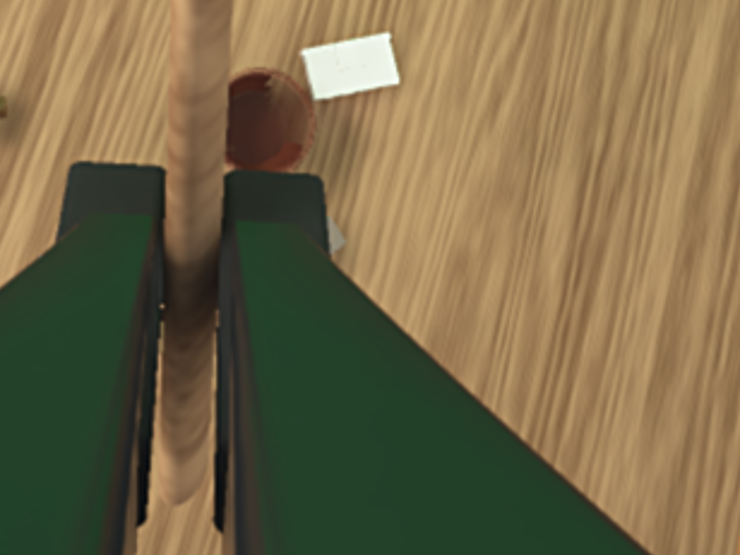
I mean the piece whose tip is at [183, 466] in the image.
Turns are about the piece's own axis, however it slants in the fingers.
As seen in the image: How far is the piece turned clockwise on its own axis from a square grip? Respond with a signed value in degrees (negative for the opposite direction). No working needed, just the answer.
16
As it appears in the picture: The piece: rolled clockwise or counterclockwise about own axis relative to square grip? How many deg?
16 degrees clockwise
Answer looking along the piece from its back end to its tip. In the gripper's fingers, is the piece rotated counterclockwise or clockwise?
Clockwise
